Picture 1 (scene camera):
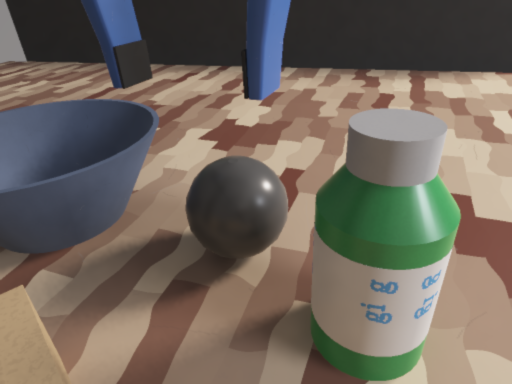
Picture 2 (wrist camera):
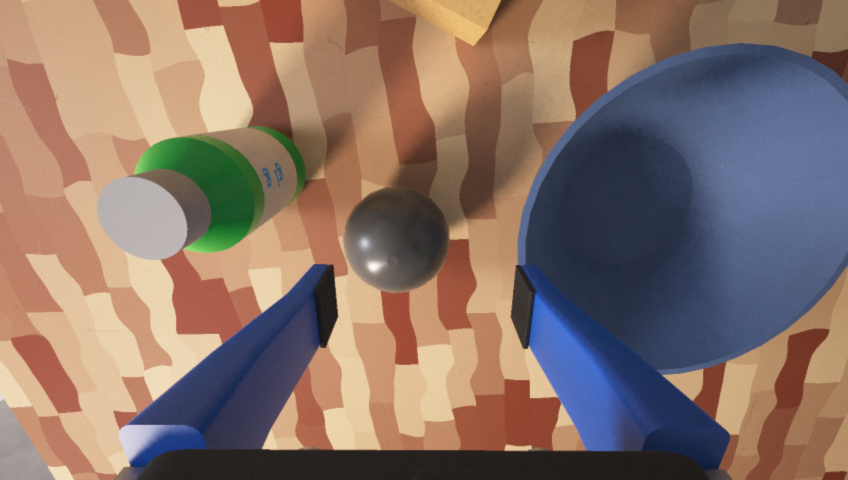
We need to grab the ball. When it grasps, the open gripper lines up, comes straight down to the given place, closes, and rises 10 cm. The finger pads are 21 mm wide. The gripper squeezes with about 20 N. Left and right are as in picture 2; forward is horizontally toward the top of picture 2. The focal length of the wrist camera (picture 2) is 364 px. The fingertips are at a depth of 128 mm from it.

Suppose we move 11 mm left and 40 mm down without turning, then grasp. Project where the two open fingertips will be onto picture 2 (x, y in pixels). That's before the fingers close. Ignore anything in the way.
(331, 249) and (468, 249)

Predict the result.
It slips out of the fingers as they lift.

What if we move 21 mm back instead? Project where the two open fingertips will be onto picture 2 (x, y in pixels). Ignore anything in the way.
(341, 341) and (507, 342)

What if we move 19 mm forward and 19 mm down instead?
(343, 223) and (505, 224)

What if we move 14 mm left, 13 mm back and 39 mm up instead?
(253, 406) and (488, 407)

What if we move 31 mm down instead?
(352, 255) and (496, 256)

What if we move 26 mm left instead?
(263, 290) and (439, 291)

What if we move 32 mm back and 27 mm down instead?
(356, 323) and (493, 324)

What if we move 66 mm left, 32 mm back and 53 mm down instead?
(238, 296) and (357, 296)
